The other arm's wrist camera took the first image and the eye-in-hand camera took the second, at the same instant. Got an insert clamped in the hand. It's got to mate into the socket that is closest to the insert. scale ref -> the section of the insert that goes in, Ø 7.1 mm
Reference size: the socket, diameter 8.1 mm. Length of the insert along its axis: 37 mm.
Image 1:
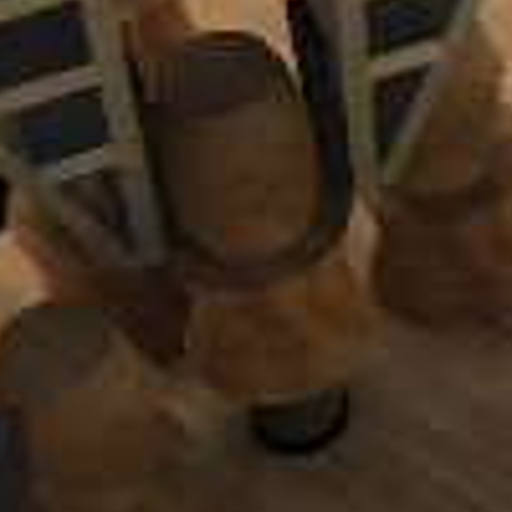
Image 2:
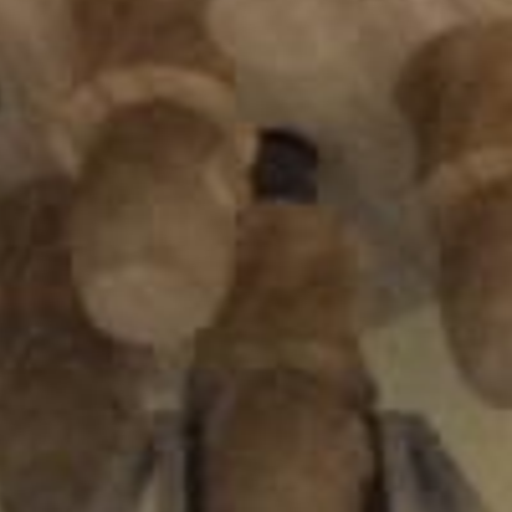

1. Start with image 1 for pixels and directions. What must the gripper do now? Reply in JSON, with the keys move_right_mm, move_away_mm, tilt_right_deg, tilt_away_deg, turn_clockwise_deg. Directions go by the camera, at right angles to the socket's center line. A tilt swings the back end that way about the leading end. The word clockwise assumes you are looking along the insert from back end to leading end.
{"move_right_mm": -0.1, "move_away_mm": 0.0, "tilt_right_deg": 0, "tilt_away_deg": 0, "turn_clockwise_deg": 0}
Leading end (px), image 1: (299, 404)
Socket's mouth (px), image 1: (300, 414)
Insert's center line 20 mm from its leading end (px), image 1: (257, 234)
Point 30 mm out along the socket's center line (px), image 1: (235, 153)
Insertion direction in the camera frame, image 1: [0.10, 0.69, 0.72]
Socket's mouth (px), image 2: (269, 161)
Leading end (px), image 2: (271, 172)
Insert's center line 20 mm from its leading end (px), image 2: (278, 374)
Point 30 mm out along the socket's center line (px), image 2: (279, 476)
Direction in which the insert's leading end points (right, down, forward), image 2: [0.02, -0.77, 0.64]
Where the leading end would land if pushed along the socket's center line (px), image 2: (271, 161)
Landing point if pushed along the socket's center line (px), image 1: (301, 414)
